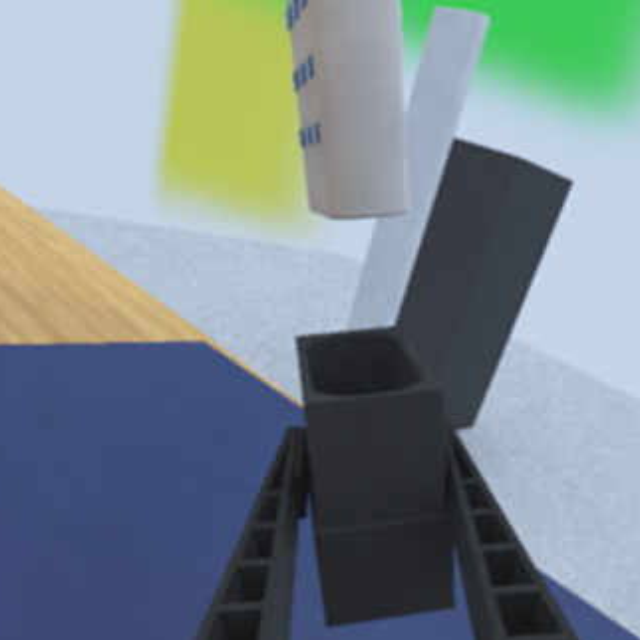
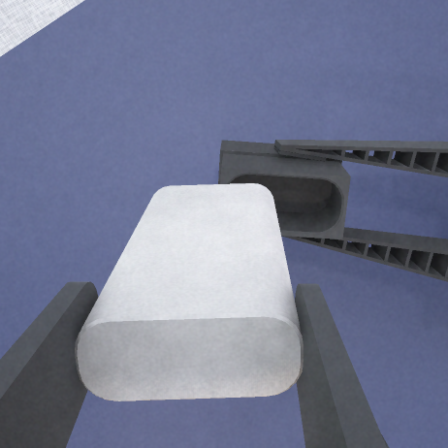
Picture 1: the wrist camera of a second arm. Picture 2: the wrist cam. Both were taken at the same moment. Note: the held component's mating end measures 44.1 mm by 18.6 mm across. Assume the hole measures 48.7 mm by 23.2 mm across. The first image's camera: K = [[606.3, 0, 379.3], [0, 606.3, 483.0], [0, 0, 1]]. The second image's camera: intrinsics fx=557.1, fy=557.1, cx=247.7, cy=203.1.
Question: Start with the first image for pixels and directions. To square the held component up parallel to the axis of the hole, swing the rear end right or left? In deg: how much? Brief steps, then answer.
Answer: Leading end at (354,211)
30 mm back along its center line: (343,67)
If it were straight, that would be at (343,67)
The difference has a component of 0.0 px right
At about 4.41 px/mm, that's 0.0 / 4.41 = 0.0 mm
Its rear end leans asin(0.0 / 30) = 0° that way
Answer: 0 degrees

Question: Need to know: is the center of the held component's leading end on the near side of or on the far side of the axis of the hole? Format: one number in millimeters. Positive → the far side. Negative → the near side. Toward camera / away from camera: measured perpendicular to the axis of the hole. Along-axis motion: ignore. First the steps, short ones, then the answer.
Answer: The first image: leading end at (354,211), hole at (357,358)
The second image: leading end at (212,209), hole at (283,204)
Let g be the gap along the axis, d the offset away from the first image's camera, and s the offset to the right in the first image
s ≈ 2.2 mm
In the first image it looks 35.7 mm out along the axis: 0.96 g + 0.28 d = 35.7
In the second image it looks -24.9 mm across the axis (right is positive): -0.91 d + 0.42 s = -24.9
Solving: g = 28.9 mm, d = 28.4 mm
Answer: 28.4

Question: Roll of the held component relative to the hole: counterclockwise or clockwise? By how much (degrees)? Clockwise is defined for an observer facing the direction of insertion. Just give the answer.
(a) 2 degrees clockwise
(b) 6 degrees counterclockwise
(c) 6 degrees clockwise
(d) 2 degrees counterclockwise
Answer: b

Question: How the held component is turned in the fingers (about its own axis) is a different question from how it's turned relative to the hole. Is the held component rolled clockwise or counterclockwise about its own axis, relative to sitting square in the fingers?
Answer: counterclockwise

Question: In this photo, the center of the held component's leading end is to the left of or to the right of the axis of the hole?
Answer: right

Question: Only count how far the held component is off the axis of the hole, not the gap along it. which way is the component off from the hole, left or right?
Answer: right

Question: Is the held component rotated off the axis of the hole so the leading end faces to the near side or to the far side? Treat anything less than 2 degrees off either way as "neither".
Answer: neither
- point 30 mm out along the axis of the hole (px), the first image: (345,217)
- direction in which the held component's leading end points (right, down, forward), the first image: [0.06, 0.88, 0.47]
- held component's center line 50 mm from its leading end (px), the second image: (204,263)
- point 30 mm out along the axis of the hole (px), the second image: (289,228)
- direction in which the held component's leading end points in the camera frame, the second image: [-0.01, -0.29, 0.96]
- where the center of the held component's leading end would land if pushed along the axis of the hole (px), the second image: (216,188)
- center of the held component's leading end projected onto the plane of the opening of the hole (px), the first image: (363,327)
